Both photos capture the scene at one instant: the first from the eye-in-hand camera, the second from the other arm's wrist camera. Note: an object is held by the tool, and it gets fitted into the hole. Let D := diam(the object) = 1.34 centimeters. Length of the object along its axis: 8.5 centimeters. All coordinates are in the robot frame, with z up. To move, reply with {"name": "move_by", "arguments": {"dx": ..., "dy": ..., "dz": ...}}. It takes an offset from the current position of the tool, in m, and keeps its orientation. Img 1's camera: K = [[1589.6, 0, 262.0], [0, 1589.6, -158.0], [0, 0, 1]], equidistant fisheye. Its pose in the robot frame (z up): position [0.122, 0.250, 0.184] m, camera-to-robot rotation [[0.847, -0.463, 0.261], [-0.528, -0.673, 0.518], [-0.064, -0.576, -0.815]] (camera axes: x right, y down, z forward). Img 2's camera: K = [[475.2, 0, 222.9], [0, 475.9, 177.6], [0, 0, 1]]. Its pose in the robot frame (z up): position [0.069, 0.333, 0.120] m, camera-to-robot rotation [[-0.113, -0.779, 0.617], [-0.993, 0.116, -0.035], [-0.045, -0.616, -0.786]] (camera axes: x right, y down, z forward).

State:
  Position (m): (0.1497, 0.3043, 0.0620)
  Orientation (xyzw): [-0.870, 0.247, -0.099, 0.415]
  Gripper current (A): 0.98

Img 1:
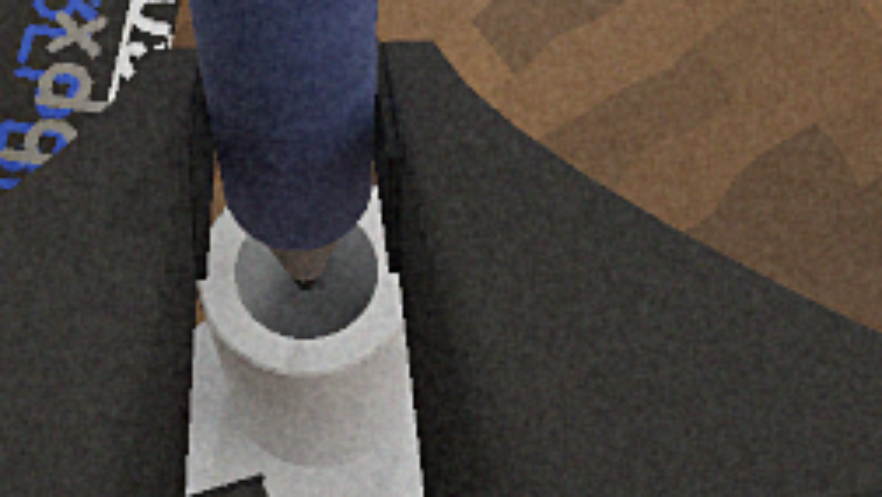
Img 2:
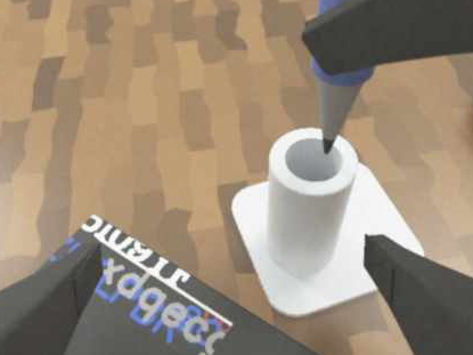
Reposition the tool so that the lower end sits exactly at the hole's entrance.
{"name": "move_by", "arguments": {"dx": 0.0015, "dy": 0.0026, "dz": -0.0040}}

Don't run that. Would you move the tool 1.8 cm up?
{"name": "move_by", "arguments": {"dx": 0.0000, "dy": 0.0000, "dz": 0.0180}}
